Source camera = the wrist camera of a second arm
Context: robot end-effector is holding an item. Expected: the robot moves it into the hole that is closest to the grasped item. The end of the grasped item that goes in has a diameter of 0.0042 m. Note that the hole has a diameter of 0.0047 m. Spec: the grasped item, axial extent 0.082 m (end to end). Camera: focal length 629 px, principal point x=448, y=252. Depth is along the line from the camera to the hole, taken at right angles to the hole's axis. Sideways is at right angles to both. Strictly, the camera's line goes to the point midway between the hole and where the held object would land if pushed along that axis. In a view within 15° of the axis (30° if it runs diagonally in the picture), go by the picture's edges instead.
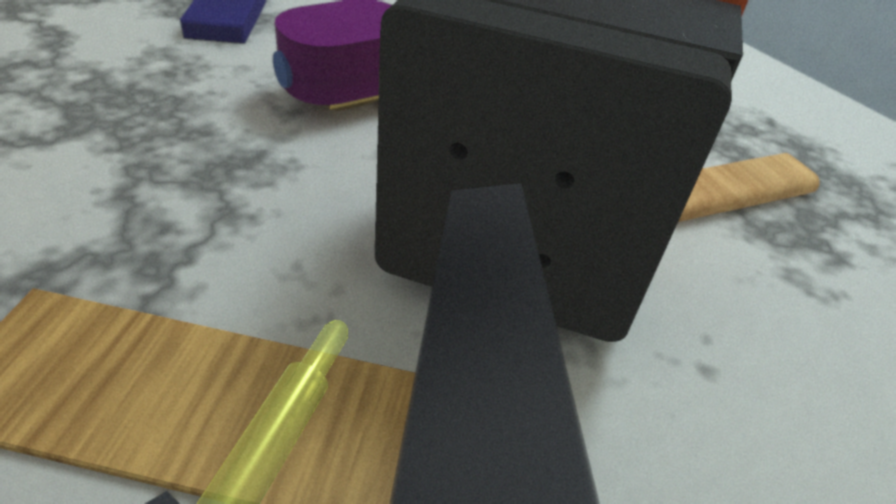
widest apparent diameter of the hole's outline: 20 px
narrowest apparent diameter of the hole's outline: 16 px
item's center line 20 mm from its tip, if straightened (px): x=276, y=426
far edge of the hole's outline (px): x=454, y=157
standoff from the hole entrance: 62.3 mm
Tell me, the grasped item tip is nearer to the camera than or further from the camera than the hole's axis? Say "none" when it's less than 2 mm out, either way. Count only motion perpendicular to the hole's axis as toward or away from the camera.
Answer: nearer
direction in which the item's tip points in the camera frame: [0.32, -0.62, 0.72]
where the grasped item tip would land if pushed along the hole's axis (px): x=458, y=137
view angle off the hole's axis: 36°
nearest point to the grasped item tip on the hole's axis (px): x=343, y=340
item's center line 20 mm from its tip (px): x=277, y=426
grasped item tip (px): x=340, y=325
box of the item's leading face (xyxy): [332, 319, 347, 331]
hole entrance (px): x=458, y=151
